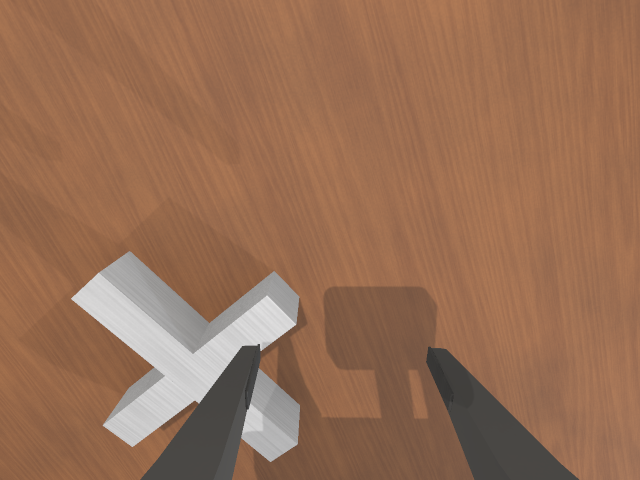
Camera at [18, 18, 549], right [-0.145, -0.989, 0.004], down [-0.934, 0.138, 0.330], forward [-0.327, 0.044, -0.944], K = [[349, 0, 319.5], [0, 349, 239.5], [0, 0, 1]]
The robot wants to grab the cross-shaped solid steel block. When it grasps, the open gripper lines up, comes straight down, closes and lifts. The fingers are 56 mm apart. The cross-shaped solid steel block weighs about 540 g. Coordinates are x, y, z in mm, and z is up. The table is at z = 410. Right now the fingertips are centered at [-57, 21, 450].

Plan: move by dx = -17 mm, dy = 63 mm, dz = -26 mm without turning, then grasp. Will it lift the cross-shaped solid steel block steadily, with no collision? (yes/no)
yes

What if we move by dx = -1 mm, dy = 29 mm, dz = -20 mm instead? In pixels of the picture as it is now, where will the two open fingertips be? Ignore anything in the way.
[197, 331] and [339, 333]

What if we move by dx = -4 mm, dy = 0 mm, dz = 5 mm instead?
[260, 370] and [431, 373]
